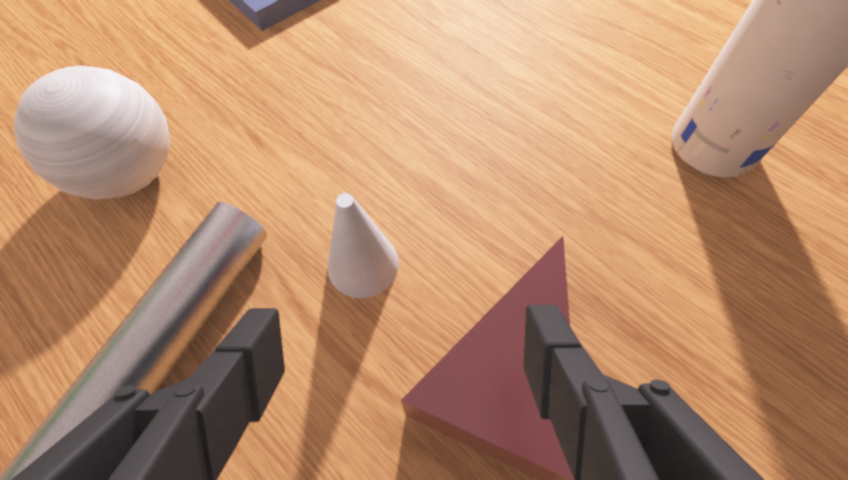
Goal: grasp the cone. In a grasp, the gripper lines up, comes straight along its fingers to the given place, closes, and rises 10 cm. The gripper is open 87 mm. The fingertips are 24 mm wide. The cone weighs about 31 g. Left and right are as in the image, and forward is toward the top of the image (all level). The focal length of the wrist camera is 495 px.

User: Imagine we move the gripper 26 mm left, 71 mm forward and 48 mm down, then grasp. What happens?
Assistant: It's held firmly, and lifts cleanly.

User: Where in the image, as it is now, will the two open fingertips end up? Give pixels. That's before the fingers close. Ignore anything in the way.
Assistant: (275, 235) and (444, 232)
